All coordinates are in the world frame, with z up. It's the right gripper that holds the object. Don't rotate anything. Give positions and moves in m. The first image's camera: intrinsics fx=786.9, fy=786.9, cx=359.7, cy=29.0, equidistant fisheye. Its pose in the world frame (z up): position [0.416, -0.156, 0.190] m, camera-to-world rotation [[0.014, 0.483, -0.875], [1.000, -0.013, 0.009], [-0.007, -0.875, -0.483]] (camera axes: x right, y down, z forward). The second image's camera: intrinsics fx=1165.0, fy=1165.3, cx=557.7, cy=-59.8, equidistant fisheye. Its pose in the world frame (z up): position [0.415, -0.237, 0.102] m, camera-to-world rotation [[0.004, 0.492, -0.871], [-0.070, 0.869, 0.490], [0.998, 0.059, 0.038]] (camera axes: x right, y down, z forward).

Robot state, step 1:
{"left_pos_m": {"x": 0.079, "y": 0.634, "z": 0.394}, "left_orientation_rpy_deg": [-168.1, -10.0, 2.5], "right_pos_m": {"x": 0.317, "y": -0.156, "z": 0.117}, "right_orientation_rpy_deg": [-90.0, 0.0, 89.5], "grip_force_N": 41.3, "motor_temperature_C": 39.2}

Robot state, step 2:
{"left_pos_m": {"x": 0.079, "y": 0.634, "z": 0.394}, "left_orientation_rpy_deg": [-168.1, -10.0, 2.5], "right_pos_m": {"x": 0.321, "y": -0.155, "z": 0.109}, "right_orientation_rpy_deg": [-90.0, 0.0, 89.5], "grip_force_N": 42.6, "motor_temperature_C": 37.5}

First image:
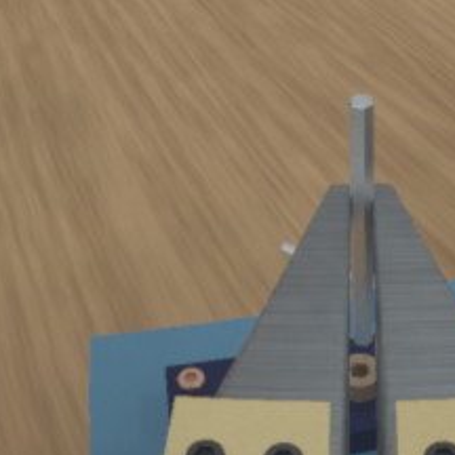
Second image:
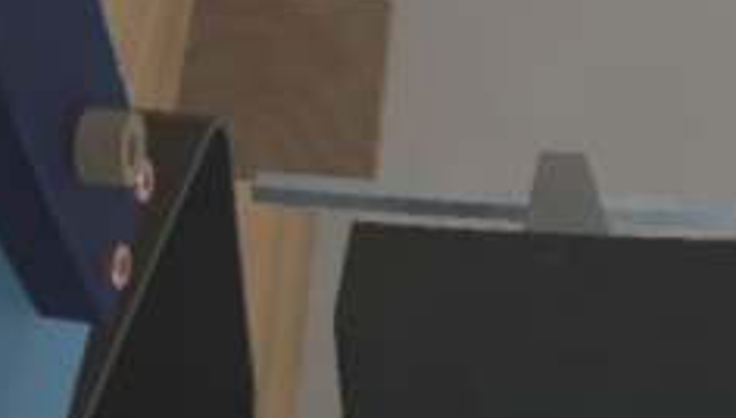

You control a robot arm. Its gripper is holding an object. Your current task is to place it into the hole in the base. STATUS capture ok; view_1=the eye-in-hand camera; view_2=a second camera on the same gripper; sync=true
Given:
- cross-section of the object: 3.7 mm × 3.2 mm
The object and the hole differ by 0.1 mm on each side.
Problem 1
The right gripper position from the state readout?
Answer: {"x": 0.321, "y": -0.155, "z": 0.109}
